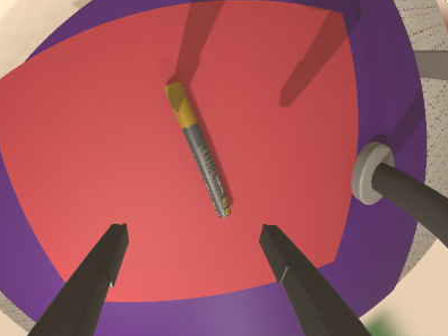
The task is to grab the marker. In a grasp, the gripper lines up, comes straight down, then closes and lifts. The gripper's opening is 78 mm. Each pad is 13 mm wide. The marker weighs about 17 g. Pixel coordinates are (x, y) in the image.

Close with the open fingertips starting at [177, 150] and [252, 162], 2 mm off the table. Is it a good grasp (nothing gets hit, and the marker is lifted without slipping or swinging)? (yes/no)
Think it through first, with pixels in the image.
Way in: clear.
The fingers overlap it by 14 mm from their tips.
Width at the pads: 23 mm
Once gripped, the pads press on it head-on.
Weight: about 17 g
Center of mass: [201, 153], 2 mm horizontally from the middle of where it's gripped
The pads can hold that.
Answer: yes
